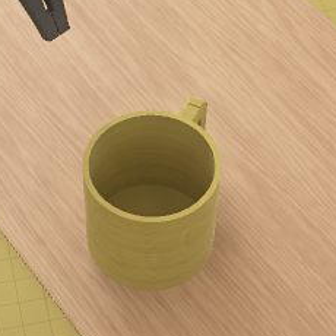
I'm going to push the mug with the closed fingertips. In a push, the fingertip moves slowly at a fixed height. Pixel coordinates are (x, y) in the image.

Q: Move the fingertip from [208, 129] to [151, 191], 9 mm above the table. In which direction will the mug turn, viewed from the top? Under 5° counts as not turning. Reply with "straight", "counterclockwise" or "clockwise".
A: counterclockwise
